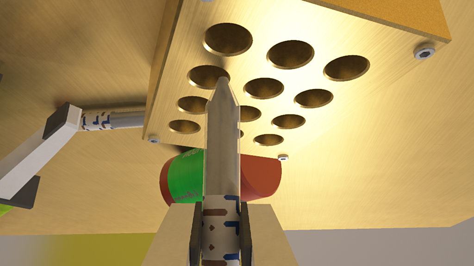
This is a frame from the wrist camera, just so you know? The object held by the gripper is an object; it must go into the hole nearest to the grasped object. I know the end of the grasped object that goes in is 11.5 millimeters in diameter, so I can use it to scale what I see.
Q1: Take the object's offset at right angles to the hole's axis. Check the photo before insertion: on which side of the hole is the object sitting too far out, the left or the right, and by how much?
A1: The right, 4.9 mm

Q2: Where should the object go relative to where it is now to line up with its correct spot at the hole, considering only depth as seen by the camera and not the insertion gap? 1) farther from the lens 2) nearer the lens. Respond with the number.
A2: 1

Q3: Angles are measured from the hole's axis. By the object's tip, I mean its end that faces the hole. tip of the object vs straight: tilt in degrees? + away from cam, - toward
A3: -10°

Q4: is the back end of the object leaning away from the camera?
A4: yes
